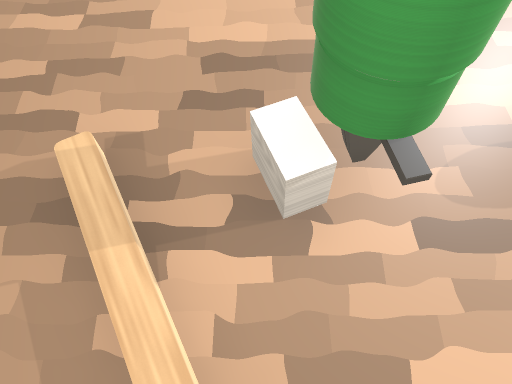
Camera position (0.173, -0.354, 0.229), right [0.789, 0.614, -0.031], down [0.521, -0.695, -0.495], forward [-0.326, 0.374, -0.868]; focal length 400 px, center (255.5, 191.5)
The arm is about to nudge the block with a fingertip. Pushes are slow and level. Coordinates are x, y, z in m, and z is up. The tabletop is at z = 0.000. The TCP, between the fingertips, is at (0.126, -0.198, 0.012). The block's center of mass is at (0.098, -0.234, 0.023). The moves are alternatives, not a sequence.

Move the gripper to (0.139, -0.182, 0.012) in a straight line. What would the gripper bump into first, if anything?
Nothing

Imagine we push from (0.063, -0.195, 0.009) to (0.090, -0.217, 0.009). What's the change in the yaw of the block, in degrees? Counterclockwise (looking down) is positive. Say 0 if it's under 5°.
-9

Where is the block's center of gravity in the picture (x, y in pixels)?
(289, 158)

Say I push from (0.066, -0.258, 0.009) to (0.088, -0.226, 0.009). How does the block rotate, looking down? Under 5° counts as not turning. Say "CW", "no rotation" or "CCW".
CW

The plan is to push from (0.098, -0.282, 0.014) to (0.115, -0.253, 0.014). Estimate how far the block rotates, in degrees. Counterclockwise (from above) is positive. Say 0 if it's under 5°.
32

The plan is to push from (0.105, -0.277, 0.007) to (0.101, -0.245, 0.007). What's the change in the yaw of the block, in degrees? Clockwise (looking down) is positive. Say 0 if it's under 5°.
-24

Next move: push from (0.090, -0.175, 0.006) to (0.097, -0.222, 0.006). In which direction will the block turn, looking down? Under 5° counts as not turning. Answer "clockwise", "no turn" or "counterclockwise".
counterclockwise

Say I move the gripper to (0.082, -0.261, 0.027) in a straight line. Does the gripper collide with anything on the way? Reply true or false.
true

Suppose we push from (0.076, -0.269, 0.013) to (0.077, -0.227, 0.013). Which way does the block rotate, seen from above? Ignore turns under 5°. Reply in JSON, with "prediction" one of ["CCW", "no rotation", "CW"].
{"prediction": "CW"}

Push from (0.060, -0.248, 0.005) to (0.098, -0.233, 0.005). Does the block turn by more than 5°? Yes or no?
Yes

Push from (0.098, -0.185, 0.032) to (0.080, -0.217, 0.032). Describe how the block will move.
It slides, and turns counterclockwise by about 30° (seen from above).

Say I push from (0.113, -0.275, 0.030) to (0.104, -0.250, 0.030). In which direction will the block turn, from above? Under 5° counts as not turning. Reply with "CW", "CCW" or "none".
CCW
